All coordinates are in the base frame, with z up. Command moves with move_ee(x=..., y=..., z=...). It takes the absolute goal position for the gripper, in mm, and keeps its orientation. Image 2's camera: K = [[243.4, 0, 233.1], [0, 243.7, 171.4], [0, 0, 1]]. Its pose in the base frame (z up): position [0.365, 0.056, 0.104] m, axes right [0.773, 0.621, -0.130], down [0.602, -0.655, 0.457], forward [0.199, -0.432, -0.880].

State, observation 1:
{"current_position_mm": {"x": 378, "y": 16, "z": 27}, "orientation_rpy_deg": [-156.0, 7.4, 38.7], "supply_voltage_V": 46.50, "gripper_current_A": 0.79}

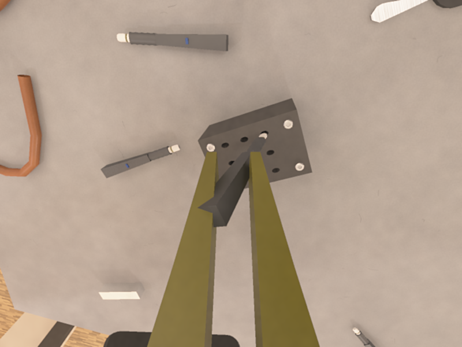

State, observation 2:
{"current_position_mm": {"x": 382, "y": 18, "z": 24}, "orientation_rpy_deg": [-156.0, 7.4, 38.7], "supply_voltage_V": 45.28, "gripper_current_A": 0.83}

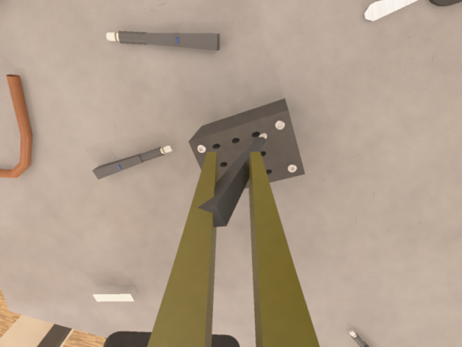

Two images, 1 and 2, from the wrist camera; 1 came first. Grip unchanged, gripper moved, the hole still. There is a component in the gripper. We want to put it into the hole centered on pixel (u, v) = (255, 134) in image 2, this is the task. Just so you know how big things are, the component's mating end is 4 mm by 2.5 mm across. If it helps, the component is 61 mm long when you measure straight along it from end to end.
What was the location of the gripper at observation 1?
{"x": 378, "y": 16, "z": 27}
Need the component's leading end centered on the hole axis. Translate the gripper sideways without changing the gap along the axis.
move_ee(x=379, y=15, z=24)
